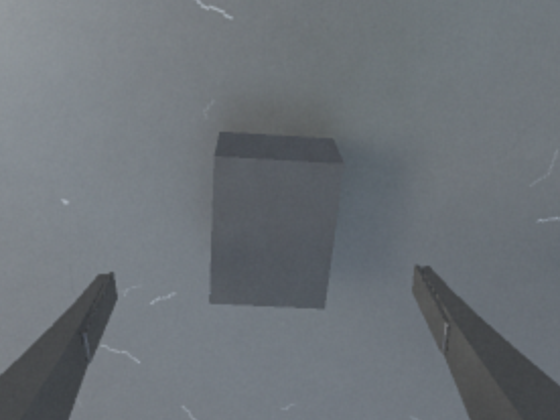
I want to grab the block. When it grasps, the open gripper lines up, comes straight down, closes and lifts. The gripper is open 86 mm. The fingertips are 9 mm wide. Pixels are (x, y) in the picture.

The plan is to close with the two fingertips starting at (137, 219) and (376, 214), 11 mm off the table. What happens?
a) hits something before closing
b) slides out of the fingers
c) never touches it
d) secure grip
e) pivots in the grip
d
